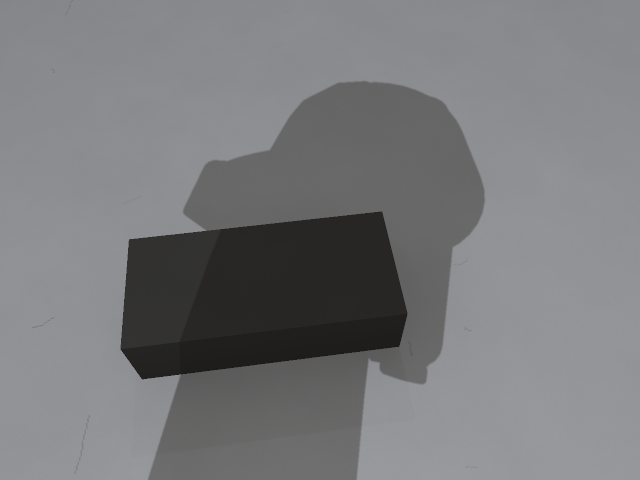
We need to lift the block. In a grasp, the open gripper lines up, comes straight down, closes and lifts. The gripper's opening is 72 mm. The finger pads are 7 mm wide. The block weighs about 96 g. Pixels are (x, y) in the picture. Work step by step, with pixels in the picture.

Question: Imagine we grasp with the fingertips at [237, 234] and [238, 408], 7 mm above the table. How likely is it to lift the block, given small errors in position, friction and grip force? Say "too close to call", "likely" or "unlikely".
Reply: Way in: clear.
The fingers overlap it by 19 mm from their tips.
Width at the pads: 43 mm
Once gripped, the pads press on it head-on.
Weight: about 96 g
Center of mass: [265, 293], 11 mm horizontally from the middle of where it's gripped
The pads can hold that.
Answer: likely
